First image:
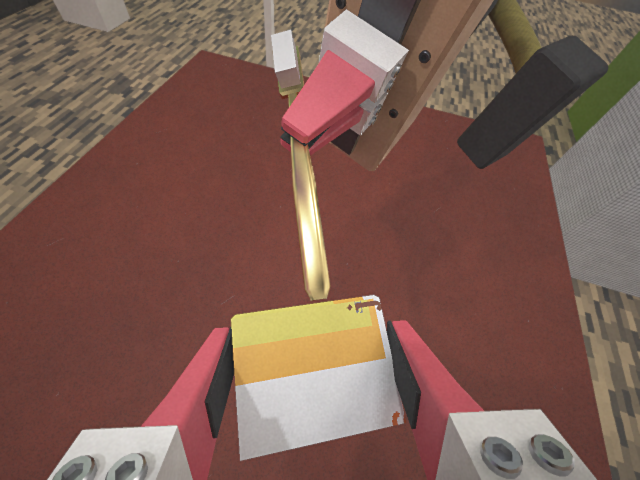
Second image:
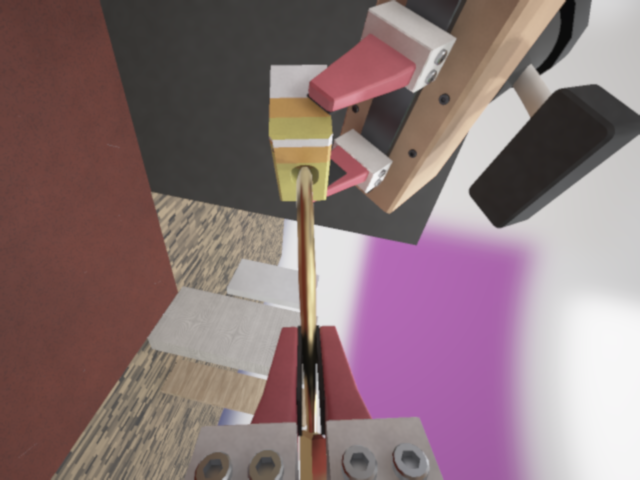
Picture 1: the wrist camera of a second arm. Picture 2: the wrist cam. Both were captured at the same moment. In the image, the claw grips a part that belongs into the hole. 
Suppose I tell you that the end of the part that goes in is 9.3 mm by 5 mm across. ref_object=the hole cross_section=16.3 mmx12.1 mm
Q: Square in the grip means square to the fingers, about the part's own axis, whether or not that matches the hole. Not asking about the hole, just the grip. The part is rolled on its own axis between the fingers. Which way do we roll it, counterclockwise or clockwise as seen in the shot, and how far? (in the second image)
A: Counterclockwise, 18.4°
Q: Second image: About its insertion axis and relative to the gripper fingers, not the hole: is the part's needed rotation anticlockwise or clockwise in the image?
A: anticlockwise
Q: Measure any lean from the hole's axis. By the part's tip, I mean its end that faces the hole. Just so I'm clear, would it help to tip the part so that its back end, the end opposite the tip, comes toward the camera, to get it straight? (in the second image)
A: No
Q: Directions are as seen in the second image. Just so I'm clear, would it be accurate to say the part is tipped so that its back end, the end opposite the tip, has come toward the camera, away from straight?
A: Yes
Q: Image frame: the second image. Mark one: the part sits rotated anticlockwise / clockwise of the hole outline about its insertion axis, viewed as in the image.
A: clockwise
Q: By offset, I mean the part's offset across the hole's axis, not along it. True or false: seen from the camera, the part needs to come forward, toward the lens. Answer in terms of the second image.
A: False
